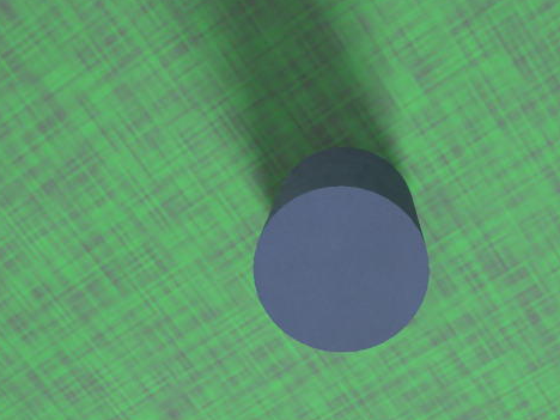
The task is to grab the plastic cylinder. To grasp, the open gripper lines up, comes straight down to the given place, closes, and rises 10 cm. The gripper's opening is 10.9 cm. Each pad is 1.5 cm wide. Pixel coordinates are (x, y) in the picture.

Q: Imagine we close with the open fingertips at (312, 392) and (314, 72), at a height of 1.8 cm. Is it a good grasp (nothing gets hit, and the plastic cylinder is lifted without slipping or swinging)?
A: Yes.
